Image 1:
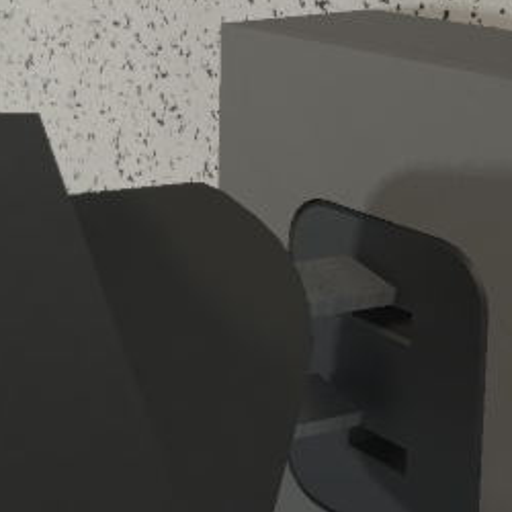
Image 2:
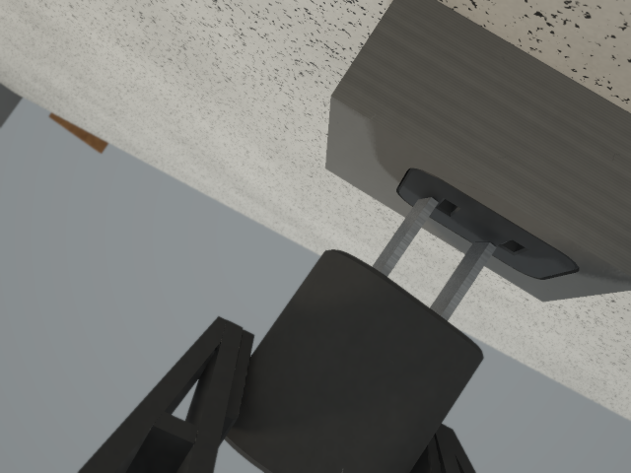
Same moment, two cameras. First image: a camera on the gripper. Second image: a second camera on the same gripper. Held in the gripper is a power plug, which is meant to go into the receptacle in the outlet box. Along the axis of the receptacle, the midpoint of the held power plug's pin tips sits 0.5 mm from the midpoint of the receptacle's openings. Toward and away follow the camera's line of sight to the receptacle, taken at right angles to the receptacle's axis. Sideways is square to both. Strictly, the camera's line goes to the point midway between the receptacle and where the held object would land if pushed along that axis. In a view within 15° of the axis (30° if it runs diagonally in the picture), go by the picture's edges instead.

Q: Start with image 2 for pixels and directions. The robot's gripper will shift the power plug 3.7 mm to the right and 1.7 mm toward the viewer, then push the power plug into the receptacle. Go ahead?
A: No. Tilt the power plug's tail end 3° to the right, pivoting on its leading end. Roll it 14° anticlockwise, as seen from its tail end. Then make that move, and slide it straight in.
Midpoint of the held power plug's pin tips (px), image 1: (356, 339)
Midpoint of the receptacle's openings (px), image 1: (375, 382)
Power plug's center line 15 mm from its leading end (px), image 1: (225, 362)
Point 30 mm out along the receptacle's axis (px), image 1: (95, 453)
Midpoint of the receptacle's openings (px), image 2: (479, 227)
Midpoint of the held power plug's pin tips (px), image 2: (457, 221)
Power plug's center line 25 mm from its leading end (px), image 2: (375, 342)
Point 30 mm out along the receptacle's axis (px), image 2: (386, 382)
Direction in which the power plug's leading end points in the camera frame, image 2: [0.57, -0.81, 0.13]
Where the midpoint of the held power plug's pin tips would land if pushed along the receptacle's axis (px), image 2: (459, 218)
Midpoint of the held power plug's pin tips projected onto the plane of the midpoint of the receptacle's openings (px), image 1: (360, 338)
